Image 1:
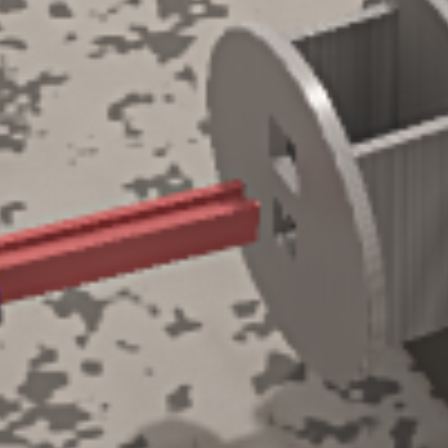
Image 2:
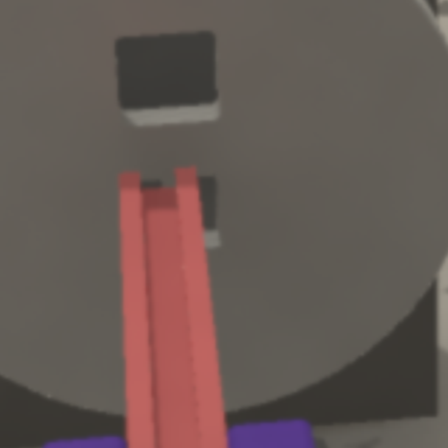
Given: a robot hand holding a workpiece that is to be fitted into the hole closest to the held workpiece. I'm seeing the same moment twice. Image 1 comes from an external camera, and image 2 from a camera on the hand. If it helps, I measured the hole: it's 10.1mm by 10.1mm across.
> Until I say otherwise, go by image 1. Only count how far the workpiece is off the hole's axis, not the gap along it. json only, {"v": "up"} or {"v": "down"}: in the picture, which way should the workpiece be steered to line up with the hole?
{"v": "down"}
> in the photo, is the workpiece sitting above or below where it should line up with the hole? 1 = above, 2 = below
1
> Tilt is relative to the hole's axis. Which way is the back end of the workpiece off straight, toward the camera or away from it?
Toward the camera, by 3°.
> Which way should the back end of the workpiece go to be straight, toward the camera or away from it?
Away from the camera, by 3°.
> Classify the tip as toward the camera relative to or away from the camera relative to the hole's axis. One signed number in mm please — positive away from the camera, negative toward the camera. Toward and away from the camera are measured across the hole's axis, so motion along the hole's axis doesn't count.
-2.6
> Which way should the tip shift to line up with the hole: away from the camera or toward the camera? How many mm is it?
2.6 mm away
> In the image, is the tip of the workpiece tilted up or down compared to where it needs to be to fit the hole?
down
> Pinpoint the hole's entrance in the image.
(284, 229)
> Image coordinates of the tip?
(250, 209)
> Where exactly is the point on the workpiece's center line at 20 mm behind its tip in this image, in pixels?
(156, 232)
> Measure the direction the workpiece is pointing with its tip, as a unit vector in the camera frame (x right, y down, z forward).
[0.87, -0.29, 0.40]
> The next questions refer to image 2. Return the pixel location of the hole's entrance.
(176, 214)
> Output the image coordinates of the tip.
(159, 201)
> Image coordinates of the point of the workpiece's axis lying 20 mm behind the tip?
(166, 286)
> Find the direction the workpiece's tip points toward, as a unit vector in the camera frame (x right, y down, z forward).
[-0.06, -0.34, 0.94]
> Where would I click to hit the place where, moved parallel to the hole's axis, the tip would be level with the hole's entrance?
(157, 173)
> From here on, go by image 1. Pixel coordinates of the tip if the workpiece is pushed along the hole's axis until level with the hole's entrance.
(279, 200)
